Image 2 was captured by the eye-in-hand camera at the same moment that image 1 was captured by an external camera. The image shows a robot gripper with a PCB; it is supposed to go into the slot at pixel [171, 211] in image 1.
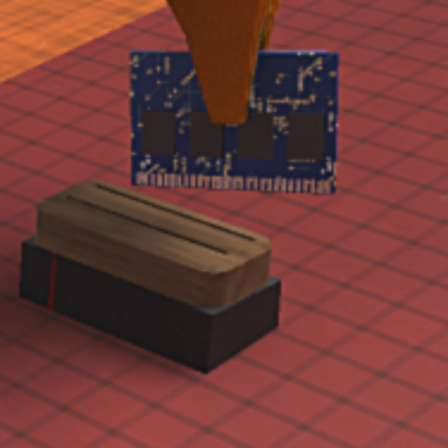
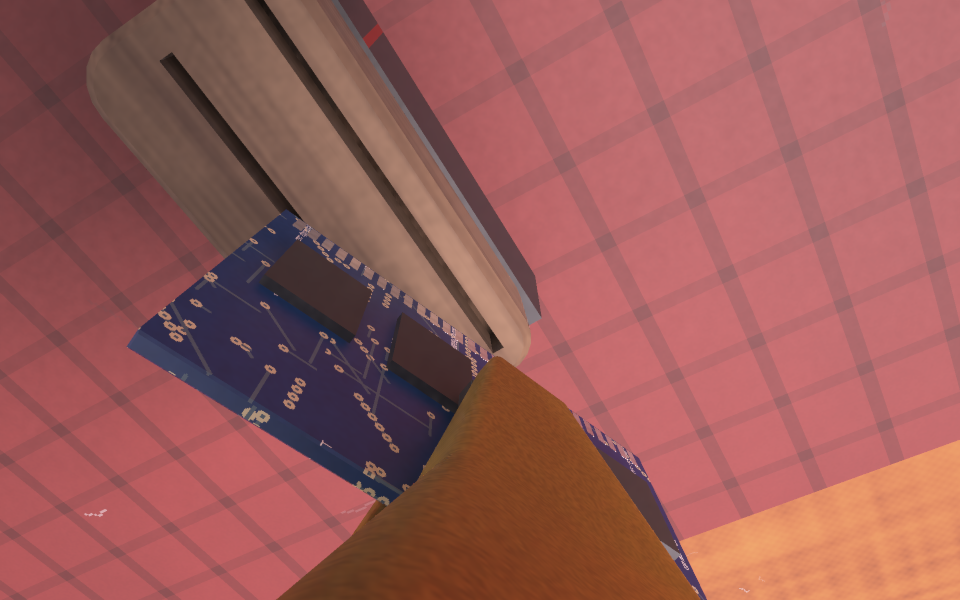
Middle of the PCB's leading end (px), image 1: [230, 189]
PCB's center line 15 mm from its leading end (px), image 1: [231, 139]
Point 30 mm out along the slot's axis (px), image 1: [180, 118]
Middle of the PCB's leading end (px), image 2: [471, 346]
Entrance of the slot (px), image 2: [391, 197]
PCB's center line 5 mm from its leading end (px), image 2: [473, 362]
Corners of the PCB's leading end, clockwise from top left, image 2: [292, 213], [633, 453], [626, 461], [285, 223]
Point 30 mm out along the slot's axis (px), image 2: [378, 293]
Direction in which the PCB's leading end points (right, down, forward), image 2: [-0.04, -0.32, 0.95]
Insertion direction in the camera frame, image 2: [-0.07, -0.45, 0.89]
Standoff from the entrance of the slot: 13.0 mm
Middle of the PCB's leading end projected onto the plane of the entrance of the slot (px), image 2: [466, 302]
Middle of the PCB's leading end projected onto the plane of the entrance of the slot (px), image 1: [226, 230]
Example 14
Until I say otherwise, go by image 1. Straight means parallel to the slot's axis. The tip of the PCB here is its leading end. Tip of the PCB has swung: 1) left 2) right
2
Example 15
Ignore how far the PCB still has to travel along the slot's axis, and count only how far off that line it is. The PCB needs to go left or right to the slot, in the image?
Left
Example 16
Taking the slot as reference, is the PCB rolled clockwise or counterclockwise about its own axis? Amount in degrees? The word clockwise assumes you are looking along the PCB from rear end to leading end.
Counterclockwise, 21 degrees
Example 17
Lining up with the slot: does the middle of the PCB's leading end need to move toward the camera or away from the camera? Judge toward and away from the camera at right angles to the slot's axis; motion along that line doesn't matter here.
Away
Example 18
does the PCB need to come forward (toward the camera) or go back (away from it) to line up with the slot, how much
back, 10.7 mm
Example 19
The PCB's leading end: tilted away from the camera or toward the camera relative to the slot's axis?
Toward
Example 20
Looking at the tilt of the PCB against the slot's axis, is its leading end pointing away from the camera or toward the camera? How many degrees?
Toward, 6 degrees
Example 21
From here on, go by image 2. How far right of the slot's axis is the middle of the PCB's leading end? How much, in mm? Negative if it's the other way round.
10.4
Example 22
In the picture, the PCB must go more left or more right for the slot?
More left
